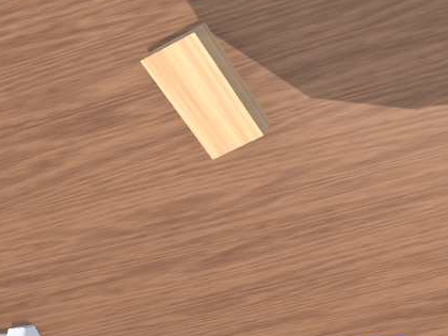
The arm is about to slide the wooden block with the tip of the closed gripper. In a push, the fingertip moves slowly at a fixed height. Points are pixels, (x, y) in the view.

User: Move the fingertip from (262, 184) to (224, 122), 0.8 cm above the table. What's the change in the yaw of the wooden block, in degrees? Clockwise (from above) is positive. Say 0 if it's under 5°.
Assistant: 0
